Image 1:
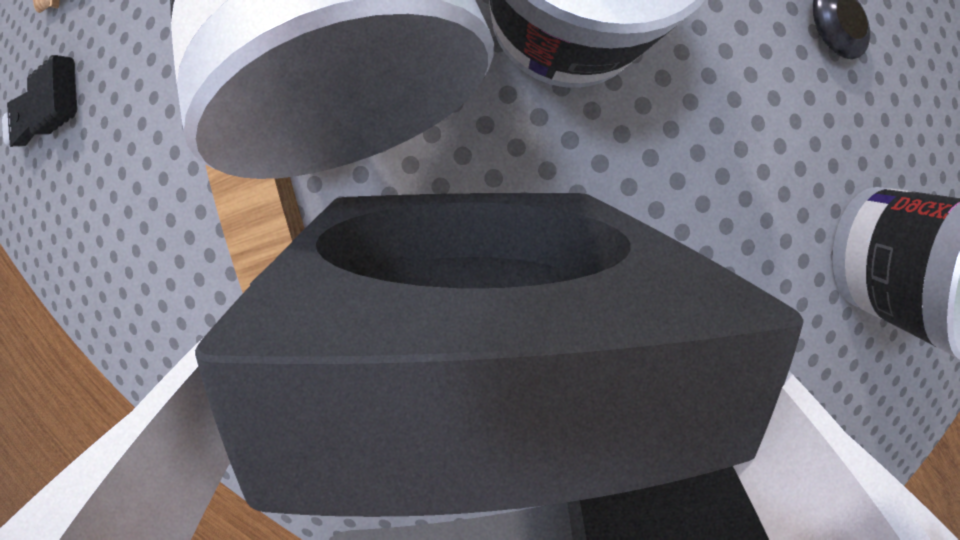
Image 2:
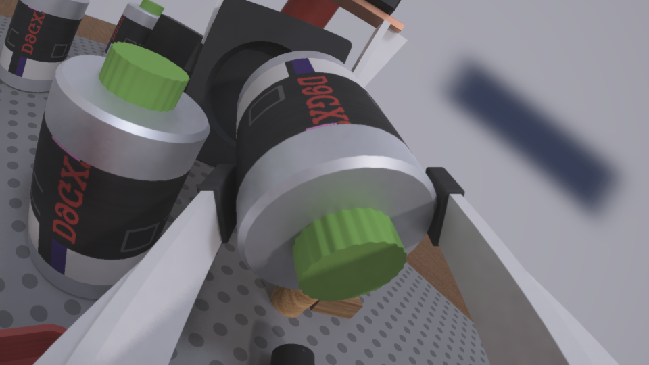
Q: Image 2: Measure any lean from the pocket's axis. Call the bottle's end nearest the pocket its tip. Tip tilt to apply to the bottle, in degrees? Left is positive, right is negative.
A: -8.3°

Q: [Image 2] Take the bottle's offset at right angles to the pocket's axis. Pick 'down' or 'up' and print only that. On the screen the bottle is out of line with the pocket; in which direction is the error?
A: down

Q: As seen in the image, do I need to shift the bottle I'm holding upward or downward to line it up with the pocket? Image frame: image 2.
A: upward

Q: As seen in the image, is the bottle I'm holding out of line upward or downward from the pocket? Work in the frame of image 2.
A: downward

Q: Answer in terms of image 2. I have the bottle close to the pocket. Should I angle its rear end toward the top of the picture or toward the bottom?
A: Top

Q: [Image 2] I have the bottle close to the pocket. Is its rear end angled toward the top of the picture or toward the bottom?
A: Bottom

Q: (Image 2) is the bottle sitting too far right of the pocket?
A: yes

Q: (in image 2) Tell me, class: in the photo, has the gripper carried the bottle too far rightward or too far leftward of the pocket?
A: It has carried it too far rightward.

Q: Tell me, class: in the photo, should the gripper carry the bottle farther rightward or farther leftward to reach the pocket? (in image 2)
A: It should carry it farther leftward.
